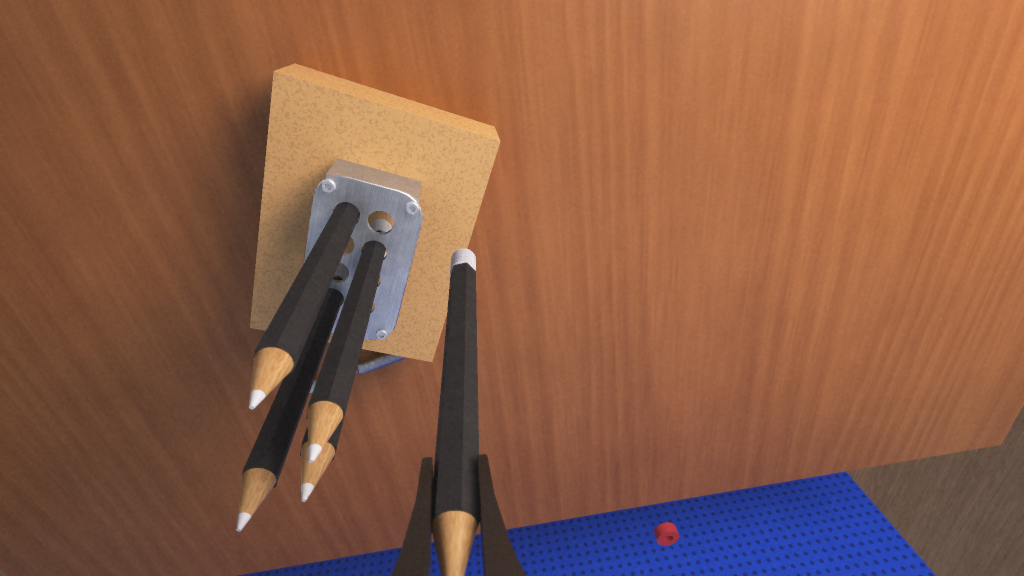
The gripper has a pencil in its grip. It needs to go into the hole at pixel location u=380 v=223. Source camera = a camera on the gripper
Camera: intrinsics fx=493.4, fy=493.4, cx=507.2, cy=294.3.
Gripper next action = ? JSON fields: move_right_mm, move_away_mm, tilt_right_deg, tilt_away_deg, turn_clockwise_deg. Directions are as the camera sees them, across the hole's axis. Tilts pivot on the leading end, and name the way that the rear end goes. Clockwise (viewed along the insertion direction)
{"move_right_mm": -35.7, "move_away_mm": -6.2, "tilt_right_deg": 3, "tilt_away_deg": 1, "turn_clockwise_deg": 0}
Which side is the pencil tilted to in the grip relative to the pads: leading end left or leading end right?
Right
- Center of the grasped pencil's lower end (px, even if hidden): x=463, y=258
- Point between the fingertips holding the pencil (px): x=455, y=464
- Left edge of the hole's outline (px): x=367, y=221
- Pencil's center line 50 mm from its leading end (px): x=461, y=321
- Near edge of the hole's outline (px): x=381, y=210
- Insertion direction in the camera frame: [-0.11, -0.50, 0.86]
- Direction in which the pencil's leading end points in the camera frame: [-0.06, -0.47, 0.88]
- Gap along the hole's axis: 12.0 mm
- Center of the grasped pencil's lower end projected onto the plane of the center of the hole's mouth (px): x=462, y=247
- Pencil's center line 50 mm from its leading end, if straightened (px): x=467, y=324
